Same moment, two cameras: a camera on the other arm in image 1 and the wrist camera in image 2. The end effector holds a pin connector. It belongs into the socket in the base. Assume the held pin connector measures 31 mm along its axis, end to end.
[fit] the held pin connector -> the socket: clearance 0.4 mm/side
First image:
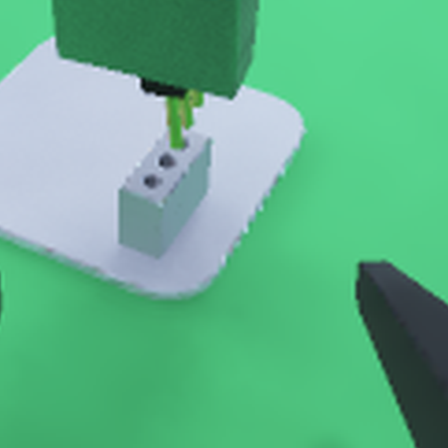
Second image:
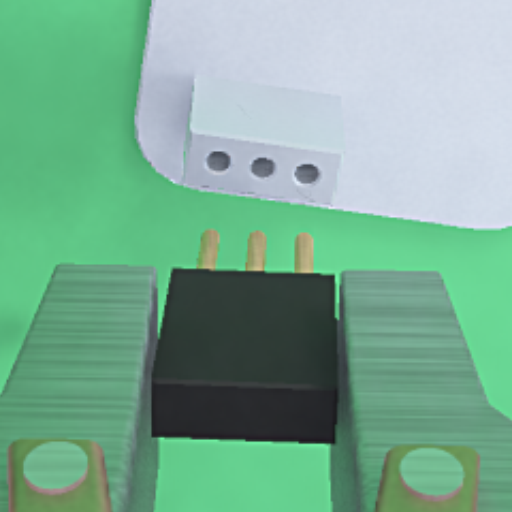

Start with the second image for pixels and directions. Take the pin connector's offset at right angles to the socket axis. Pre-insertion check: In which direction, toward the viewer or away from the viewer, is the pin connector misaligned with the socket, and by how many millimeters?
Away from the viewer, 3 mm

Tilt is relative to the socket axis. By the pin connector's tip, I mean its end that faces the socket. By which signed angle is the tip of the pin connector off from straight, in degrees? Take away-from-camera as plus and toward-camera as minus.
+7°

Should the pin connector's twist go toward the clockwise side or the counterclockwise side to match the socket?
clockwise

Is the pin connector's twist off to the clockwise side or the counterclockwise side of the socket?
counterclockwise

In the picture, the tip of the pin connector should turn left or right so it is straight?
left
